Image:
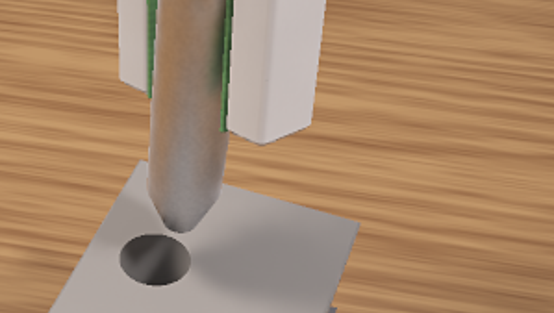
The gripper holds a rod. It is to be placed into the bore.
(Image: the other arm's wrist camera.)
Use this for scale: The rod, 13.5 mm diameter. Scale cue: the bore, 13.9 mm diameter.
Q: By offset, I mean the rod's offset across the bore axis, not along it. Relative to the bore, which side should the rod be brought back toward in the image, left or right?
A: Left

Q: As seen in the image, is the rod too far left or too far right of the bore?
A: Too far right

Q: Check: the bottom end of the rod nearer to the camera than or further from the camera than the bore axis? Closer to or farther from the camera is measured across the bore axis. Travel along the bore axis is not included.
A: further

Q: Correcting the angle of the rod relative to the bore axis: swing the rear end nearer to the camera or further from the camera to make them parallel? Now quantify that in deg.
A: 2° nearer

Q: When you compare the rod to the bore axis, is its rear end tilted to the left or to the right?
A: left

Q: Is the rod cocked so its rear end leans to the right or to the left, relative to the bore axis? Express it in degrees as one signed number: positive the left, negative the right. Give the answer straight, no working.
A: 2

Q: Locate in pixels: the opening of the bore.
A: (155, 259)

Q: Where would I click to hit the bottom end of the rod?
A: (180, 221)

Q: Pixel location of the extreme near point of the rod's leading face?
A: (179, 232)

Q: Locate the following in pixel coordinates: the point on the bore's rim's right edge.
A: (190, 263)

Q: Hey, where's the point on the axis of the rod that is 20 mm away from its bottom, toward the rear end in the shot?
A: (189, 130)

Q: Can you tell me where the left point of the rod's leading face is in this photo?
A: (163, 220)

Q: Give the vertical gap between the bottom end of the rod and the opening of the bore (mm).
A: 8.1

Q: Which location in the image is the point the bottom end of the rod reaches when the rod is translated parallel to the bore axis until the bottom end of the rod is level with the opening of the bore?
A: (176, 252)
